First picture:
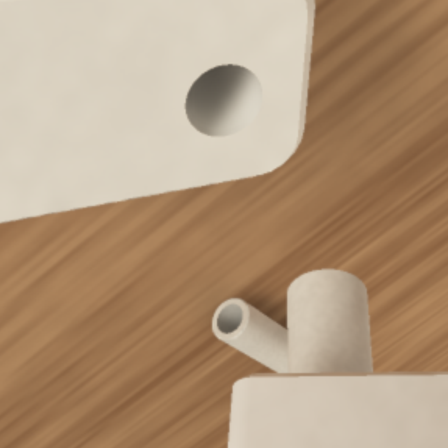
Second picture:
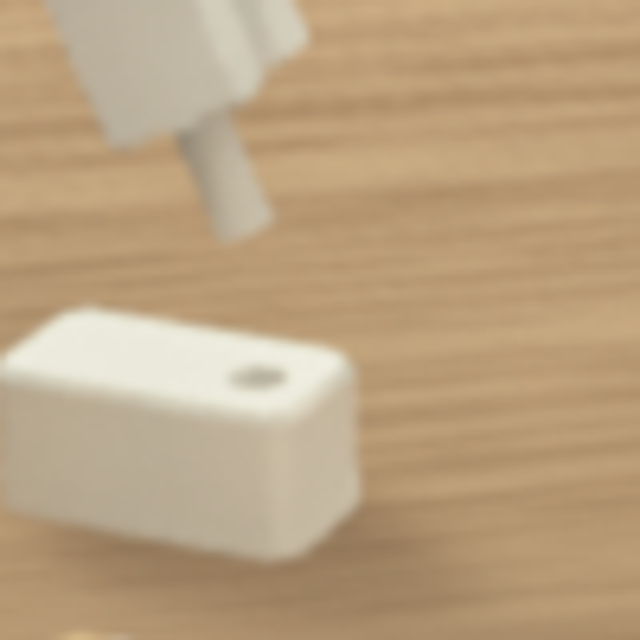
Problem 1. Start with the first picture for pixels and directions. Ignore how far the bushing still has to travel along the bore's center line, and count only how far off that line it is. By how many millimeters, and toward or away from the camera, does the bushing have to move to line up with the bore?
5.5 mm toward the camera.
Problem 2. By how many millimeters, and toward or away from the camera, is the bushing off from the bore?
5.5 mm away from the camera.
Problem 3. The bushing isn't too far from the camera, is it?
Yes, it is.
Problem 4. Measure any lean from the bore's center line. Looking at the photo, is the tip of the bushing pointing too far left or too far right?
It's pointing too far right.
